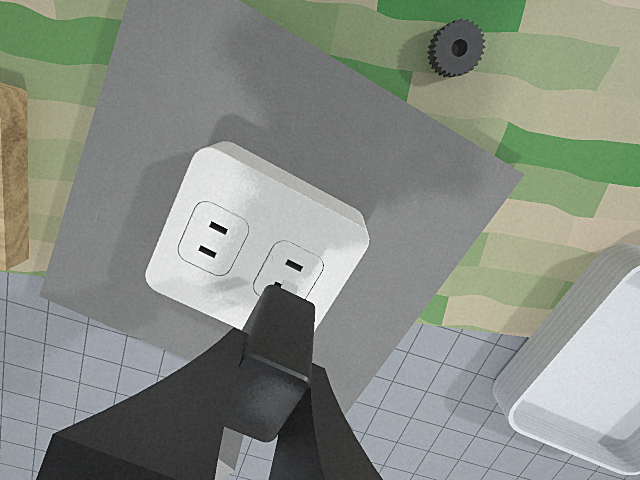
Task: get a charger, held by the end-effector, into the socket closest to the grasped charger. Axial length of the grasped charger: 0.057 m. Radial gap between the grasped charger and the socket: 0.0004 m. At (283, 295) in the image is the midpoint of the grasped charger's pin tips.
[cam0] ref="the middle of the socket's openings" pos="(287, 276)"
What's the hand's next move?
It's lined up and straight, so push it straight in.

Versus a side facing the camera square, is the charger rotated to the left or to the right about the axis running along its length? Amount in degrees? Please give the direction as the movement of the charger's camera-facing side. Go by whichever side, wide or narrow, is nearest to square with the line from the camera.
15° right

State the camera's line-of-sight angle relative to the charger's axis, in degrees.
30

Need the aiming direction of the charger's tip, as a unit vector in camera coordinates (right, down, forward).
[0.01, -0.36, 0.93]

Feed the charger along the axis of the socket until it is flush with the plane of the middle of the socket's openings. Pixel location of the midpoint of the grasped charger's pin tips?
(287, 276)

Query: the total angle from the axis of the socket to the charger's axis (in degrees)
0
